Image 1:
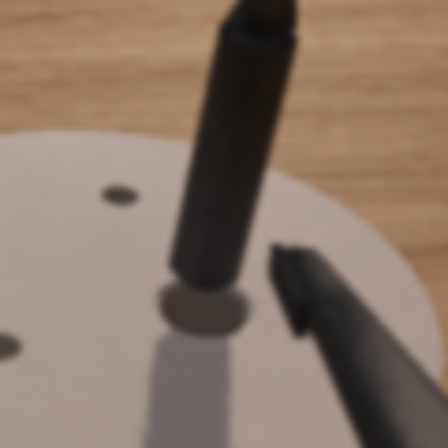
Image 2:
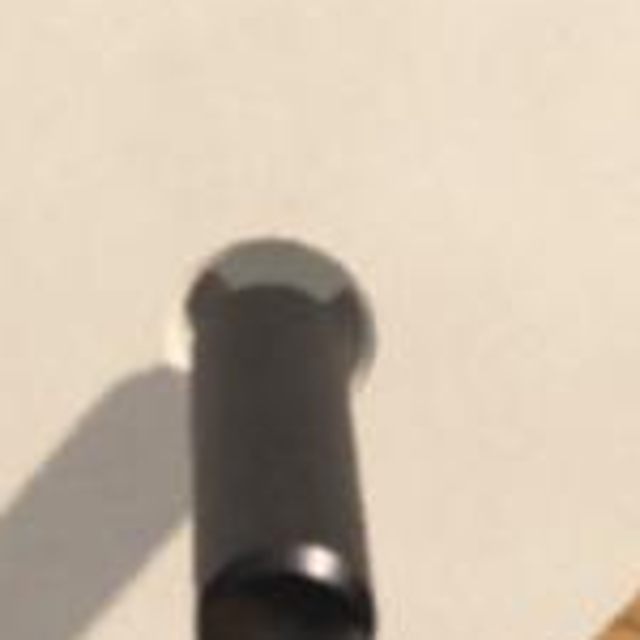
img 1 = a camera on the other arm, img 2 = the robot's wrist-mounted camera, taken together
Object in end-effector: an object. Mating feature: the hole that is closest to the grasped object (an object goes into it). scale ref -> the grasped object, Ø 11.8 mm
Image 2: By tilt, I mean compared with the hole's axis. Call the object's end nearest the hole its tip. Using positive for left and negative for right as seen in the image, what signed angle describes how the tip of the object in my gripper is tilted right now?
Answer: 5°

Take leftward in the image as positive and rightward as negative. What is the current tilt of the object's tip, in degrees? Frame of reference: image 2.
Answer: 5°

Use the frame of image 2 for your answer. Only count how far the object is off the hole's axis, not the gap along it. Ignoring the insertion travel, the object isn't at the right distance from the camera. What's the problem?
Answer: It's too close to the camera.

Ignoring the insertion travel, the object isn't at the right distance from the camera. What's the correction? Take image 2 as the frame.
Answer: Move it farther from the camera.

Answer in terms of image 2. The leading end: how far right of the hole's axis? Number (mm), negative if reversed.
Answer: -0.2
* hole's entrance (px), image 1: (204, 306)
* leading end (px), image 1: (202, 274)
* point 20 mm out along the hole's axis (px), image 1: (217, 200)
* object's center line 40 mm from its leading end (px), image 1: (256, 45)
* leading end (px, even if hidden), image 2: (266, 349)
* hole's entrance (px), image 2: (270, 338)
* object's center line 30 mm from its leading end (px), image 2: (279, 537)
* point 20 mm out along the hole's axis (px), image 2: (254, 447)
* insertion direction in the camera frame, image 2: [0.09, -0.54, 0.84]
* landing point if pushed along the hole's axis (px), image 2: (270, 321)
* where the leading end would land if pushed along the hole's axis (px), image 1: (199, 302)

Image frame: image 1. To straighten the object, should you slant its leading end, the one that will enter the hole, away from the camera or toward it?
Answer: away
